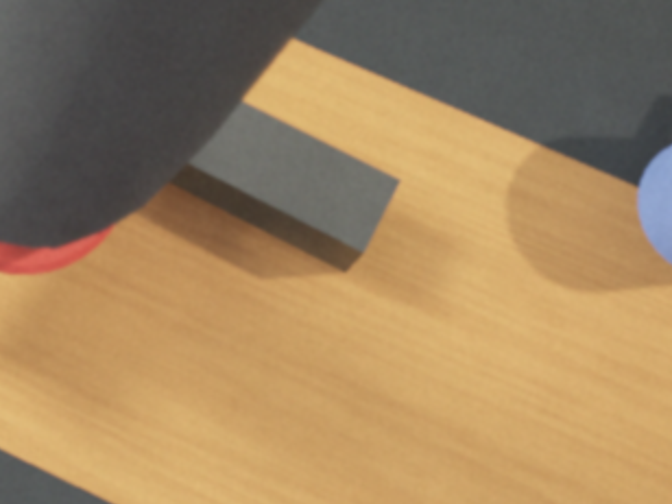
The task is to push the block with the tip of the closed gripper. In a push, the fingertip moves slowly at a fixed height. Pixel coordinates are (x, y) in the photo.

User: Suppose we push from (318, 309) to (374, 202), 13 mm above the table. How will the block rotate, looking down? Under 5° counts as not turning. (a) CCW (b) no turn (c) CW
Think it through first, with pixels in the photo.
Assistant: In the photo, it goes mostly up.
The center of mass is at (267, 176). Projected to the push's height, it's at (265, 183).
The push's line passes right of the center of mass.
Pushing up, right of the center of mass, turns it counterclockwise.
Answer: a
